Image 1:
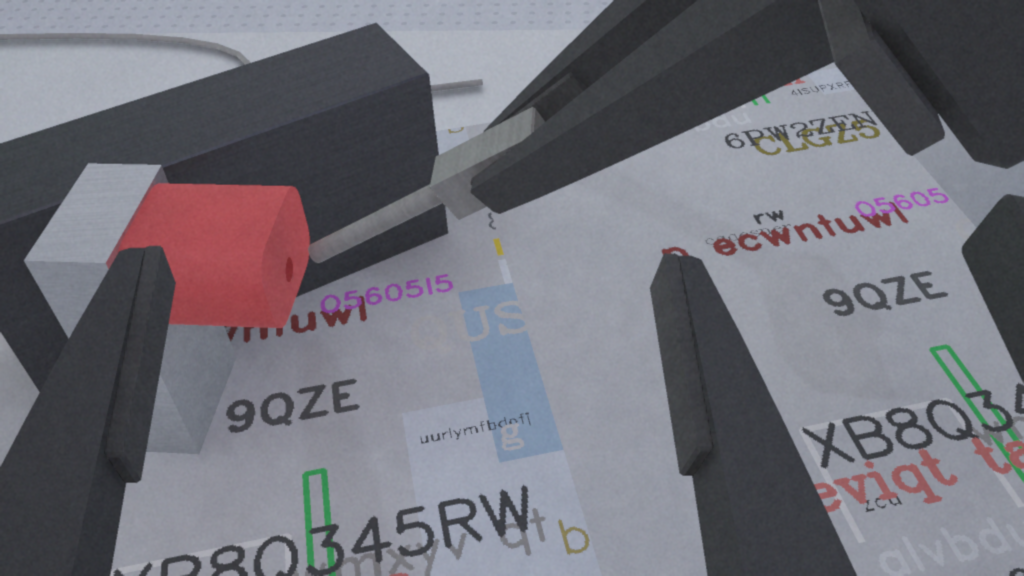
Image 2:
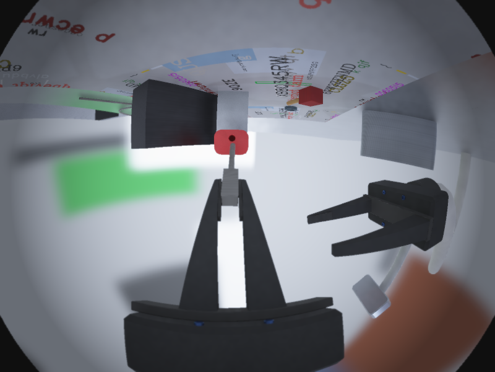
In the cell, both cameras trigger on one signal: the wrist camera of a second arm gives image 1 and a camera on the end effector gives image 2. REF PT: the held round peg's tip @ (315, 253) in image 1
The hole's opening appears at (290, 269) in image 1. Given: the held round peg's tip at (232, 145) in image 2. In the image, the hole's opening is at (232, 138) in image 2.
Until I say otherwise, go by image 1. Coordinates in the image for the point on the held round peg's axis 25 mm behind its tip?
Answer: (387, 217)

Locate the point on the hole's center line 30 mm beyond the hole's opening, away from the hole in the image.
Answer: (397, 272)

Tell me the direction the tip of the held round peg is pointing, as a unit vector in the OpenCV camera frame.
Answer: [-0.83, 0.35, 0.42]

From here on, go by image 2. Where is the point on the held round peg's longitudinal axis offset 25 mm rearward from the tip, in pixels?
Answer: (231, 160)

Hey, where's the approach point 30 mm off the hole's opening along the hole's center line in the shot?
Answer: (231, 137)

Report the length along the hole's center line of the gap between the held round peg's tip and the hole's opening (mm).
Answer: 9 mm

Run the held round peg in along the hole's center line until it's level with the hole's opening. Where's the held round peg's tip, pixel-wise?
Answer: (232, 145)

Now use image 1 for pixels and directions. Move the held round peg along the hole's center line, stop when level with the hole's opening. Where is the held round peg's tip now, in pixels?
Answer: (283, 252)

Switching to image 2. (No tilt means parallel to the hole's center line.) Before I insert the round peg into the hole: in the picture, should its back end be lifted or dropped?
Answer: Lifted

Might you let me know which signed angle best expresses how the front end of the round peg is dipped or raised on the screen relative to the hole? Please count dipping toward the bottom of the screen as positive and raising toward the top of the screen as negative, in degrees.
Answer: -31°

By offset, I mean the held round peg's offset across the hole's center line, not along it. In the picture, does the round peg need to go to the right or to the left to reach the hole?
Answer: It needs to go to the left.

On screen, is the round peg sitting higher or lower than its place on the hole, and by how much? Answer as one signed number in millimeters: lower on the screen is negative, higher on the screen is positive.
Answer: -7 mm

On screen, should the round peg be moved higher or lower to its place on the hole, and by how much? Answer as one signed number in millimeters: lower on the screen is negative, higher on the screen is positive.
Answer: +7 mm

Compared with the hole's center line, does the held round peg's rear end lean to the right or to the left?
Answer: Left

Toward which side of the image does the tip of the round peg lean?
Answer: Right

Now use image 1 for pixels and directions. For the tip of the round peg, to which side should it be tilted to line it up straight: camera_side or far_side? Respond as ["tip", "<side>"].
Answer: ["tip", "camera_side"]
